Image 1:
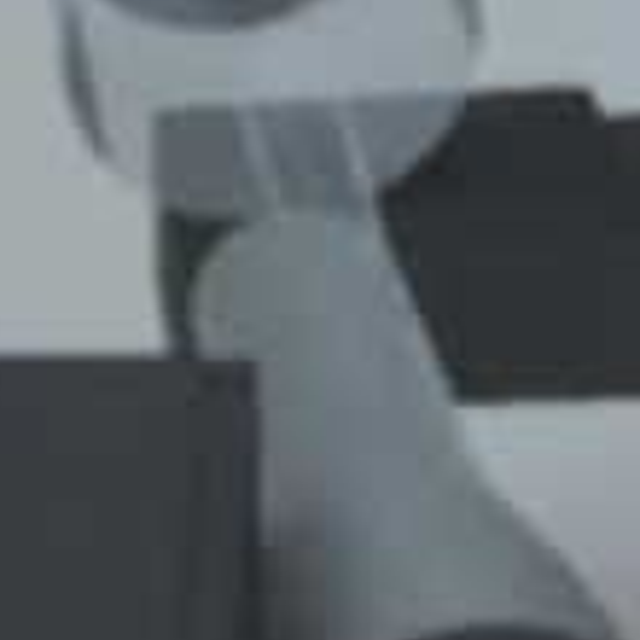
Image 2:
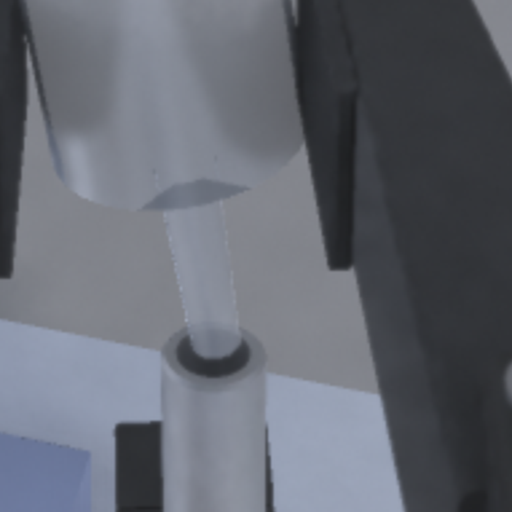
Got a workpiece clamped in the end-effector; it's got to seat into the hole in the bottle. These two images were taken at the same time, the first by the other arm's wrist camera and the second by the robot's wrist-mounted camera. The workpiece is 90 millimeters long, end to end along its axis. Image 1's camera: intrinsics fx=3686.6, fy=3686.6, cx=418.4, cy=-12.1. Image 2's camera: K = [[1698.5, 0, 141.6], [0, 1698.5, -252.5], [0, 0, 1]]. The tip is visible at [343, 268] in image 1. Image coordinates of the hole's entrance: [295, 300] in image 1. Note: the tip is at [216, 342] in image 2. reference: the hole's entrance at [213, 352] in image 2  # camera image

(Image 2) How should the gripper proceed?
Swing the workpiece's rear end 8° right, pivoting on its tip. Shift the workpiece 2.7 mm farther from the camera. Then guide it straight in.

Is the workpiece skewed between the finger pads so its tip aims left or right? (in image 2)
Right
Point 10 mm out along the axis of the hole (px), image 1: [262, 208]
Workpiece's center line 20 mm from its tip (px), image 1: [275, 51]
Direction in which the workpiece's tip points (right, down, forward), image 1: [0.19, 0.48, -0.86]
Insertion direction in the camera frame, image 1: [0.18, 0.35, -0.92]
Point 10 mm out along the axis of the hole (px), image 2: [212, 255]
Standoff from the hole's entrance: 3.2 mm
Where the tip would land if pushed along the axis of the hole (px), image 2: [216, 372]
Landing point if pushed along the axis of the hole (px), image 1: [354, 298]

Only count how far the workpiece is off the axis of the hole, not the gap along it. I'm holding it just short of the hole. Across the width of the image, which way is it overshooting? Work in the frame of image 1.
To the right.

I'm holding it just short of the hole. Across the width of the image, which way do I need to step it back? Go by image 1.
To the left.
